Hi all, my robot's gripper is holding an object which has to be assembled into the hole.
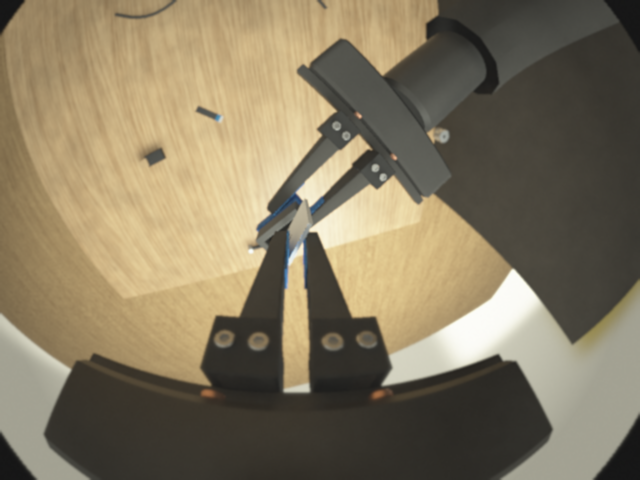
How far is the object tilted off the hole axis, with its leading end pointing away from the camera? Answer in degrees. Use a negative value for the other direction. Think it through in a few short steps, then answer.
If it were straight, the object would be seen about 24° from end-on
It's seen about 24° from end-on
Its tail end leans 24 - 24 = 0°
=> 0
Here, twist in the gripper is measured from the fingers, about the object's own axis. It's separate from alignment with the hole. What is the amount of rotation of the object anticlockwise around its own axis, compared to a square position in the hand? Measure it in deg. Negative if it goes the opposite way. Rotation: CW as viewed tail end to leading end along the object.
-24
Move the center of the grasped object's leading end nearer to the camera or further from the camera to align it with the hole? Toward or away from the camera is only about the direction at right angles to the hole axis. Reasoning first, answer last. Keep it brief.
Leading end at x=296, y=216, hole at x=280, y=232
Gap along the axis ≈ 3.3 mm
Pushed straight in, it lands at x=296, y=214
Its miss has a component of 19.3 px nearer to the camera
Scale that way ≈ 1.5 px/mm
Offset = 19.3 / 1.5 = 12.9 mm
=> Further
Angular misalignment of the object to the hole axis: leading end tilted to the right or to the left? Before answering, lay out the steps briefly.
Leading end at x=296, y=216
30 mm back along its center line: x=298, y=243
If it were straight, that would be at x=296, y=243
The difference has a component of 2.3 px to the right
At about 2.18 px/mm, that's 2.3 / 2.18 = 1.1 mm
Its tail end leans asin(1.1 / 30) = 2° that way, so its leading end points to the left
=> Left
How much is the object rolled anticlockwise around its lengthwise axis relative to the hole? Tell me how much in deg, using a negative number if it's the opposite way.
24
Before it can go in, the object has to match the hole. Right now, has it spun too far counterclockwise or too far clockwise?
counterclockwise
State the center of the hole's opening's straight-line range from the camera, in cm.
14.1 cm
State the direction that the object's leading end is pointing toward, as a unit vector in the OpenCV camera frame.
[-0.10, -0.47, 0.88]
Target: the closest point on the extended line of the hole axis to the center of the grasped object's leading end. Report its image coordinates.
x=280, y=234
